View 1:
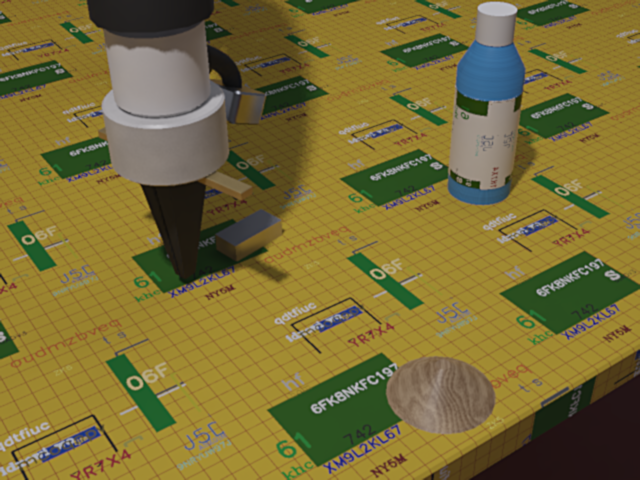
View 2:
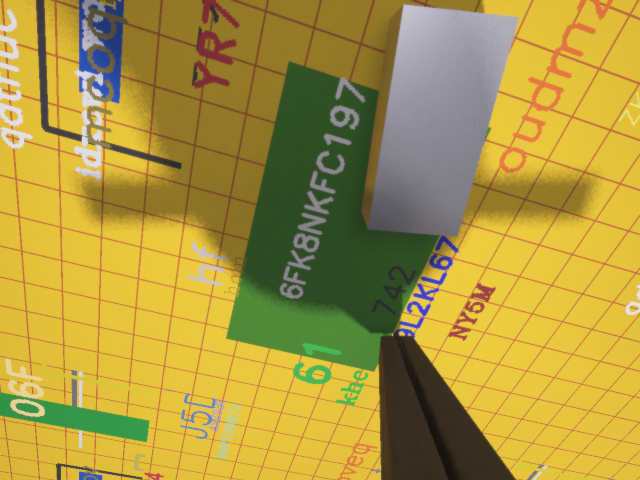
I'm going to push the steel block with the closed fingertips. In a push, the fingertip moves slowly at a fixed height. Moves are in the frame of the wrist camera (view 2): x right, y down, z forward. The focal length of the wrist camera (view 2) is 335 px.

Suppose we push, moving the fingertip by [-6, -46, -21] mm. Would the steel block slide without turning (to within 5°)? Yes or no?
No
